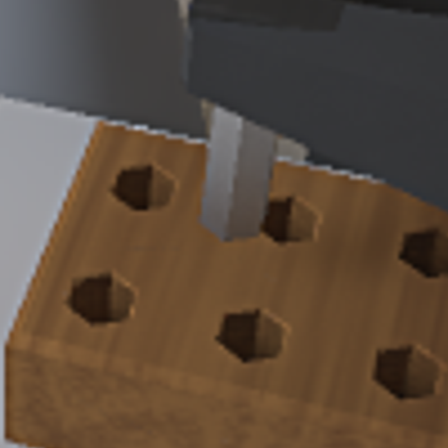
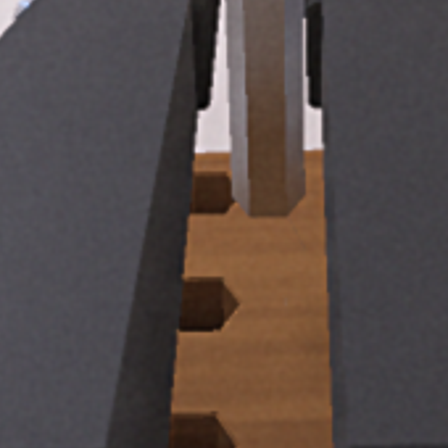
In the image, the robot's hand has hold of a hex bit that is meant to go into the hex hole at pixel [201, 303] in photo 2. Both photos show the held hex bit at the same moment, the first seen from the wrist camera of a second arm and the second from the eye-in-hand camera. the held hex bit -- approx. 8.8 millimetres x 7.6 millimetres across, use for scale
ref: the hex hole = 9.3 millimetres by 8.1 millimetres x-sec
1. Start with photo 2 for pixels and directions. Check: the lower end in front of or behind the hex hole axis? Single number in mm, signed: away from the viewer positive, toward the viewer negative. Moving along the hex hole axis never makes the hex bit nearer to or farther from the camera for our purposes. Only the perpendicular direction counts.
+5.3
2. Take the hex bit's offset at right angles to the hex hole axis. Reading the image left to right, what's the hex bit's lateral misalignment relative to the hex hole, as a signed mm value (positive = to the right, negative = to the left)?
+8.6 mm
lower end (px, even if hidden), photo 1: (232,220)
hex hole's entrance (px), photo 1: (252,333)
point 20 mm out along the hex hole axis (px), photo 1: (271,226)
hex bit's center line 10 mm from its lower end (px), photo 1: (240,164)
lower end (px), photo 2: (268,199)
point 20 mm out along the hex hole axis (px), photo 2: (193,171)
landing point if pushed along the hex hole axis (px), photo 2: (270,267)
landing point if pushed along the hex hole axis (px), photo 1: (224,277)
